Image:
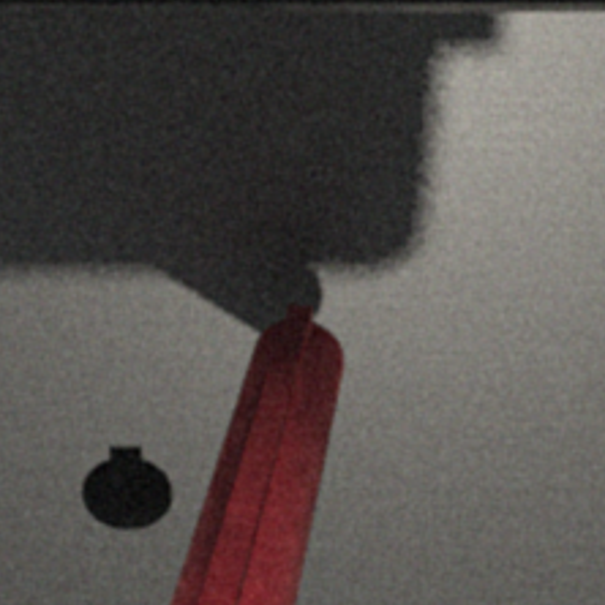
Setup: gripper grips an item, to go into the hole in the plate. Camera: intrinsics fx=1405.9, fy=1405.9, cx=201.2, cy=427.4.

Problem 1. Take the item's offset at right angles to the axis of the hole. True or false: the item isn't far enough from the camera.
True
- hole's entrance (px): x=127, y=494
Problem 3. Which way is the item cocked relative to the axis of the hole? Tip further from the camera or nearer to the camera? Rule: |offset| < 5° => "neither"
neither
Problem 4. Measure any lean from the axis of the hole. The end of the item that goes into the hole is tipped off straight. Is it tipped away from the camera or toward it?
away
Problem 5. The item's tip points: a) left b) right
b
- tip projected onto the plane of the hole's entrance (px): x=293, y=314
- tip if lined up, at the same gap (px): x=123, y=544
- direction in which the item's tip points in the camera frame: [0.18, -0.51, 0.84]
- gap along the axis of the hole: 9 mm
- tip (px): x=298, y=360
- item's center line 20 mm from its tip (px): x=268, y=474
